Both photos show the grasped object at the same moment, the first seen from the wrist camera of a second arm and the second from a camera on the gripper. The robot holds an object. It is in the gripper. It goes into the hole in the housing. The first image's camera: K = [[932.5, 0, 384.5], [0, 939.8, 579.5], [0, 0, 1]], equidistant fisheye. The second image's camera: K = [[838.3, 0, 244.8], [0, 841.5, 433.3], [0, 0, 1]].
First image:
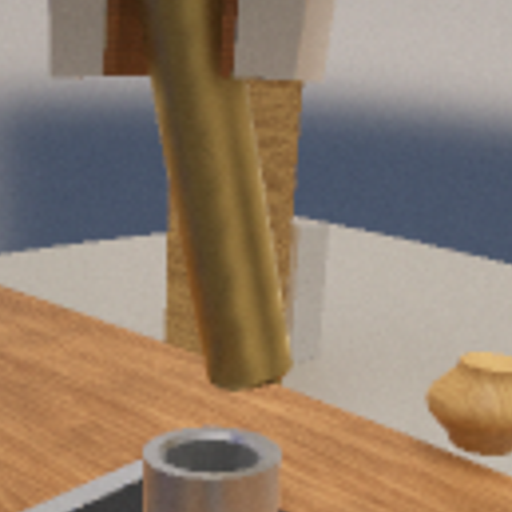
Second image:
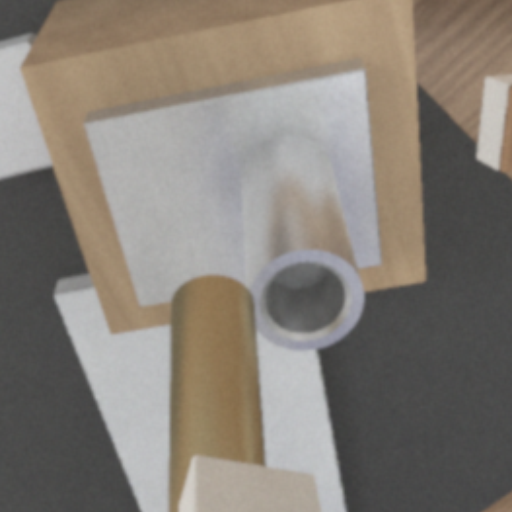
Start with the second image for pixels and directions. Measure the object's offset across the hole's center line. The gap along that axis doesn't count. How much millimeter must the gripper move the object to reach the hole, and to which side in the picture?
17 mm to the right

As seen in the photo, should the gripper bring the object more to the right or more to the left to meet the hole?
It should bring it more to the right.

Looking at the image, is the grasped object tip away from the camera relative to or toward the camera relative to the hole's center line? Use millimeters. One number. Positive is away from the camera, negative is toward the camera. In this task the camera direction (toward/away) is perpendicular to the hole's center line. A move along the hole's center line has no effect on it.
-6

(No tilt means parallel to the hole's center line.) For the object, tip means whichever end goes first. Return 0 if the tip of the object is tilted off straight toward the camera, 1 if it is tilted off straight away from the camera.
0

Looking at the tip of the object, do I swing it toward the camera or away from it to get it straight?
Away

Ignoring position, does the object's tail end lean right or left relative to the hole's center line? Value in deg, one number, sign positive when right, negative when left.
0
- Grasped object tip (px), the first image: [251, 378]
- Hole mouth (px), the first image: [212, 451]
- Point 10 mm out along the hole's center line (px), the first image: [213, 391]
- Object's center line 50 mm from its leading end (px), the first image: [199, 89]
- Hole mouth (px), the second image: [305, 302]
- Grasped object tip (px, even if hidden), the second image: [212, 301]
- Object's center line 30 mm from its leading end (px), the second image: [216, 434]
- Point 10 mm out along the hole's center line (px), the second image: [310, 331]
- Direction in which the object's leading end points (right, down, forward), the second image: [-0.04, -0.80, 0.60]
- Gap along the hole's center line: 7 mm
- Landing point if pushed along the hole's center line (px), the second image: [212, 281]
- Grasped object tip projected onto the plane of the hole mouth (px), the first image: [250, 415]

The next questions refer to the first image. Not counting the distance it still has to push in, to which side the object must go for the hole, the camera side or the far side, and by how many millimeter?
To the camera side, 17 mm.

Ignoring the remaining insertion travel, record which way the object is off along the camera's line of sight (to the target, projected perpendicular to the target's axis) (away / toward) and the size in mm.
Away, 17 mm
